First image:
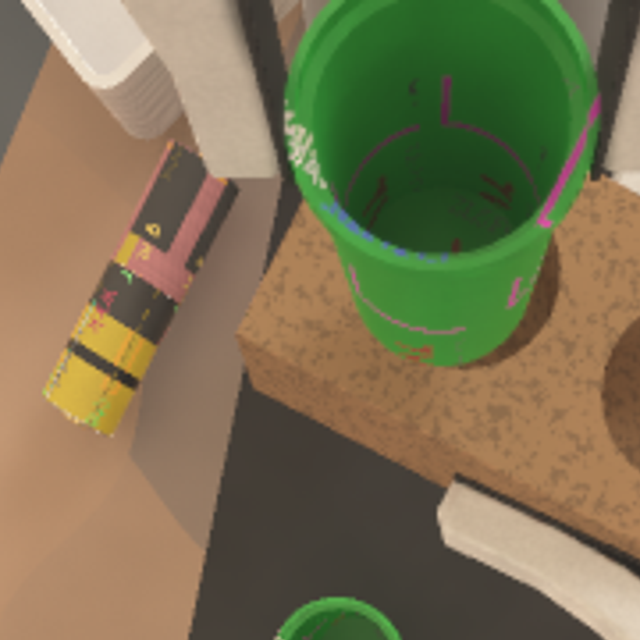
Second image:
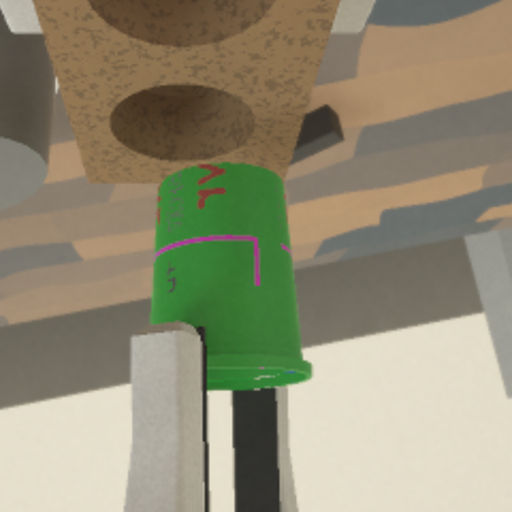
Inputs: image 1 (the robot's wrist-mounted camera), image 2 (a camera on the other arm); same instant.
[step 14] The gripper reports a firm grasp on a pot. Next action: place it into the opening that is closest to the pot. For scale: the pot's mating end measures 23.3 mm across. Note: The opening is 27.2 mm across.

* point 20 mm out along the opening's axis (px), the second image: (182, 229)
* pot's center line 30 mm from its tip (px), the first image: (441, 142)
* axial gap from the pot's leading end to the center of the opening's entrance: 12.5 mm
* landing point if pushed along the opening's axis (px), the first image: (438, 315)

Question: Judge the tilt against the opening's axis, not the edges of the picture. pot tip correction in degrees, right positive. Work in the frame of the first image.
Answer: -2

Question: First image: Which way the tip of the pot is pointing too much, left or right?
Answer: It points too much to the right.
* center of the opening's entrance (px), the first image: (463, 270)
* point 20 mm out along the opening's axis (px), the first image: (471, 195)
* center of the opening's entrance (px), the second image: (182, 126)
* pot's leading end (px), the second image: (220, 190)

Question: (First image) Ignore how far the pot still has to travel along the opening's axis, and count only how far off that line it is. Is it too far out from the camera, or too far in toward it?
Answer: Too far in toward the camera, 6.5 mm.

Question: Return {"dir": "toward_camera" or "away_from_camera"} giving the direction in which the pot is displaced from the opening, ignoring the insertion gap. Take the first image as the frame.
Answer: {"dir": "toward_camera"}
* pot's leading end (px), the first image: (441, 274)

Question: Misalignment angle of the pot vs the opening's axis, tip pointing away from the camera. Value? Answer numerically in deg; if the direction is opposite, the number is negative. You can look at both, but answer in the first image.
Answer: 0
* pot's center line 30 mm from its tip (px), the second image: (224, 350)
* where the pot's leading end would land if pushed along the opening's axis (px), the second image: (220, 127)
